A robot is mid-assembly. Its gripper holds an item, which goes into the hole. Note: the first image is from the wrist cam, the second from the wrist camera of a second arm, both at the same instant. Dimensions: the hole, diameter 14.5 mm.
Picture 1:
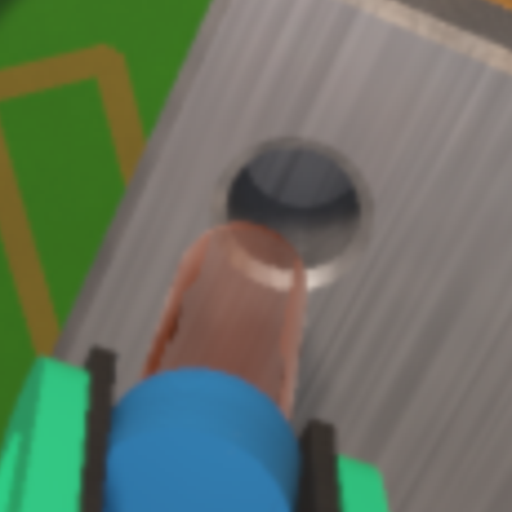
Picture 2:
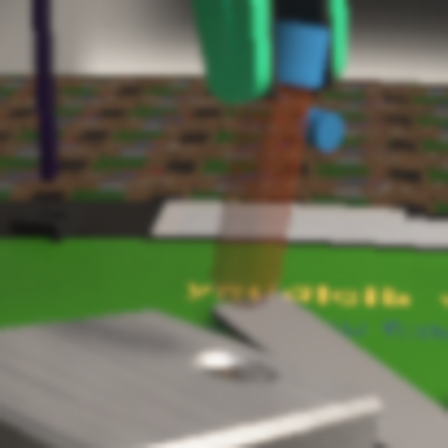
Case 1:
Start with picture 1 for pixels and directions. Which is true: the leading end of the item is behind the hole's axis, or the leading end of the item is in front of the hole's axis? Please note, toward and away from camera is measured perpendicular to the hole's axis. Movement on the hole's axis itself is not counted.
Behind
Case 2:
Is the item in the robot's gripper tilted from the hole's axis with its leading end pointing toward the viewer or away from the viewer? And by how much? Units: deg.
0.0°
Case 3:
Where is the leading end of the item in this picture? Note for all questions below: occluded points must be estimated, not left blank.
x=246, y=266
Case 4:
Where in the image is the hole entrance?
x=291, y=214
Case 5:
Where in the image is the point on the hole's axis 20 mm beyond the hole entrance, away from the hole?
x=279, y=278
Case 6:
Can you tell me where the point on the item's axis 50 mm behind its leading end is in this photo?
x=191, y=491
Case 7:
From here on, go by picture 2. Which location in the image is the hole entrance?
x=235, y=368
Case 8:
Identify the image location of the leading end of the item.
x=240, y=306
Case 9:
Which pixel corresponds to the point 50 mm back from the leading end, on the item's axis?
x=282, y=52
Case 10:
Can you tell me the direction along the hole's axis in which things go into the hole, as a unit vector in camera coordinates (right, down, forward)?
[-0.16, 0.91, 0.38]
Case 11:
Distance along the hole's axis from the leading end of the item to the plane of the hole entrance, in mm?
11.3 mm
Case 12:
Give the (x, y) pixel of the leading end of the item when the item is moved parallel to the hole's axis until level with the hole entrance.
x=231, y=361
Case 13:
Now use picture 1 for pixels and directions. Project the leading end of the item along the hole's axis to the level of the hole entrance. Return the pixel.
x=255, y=230
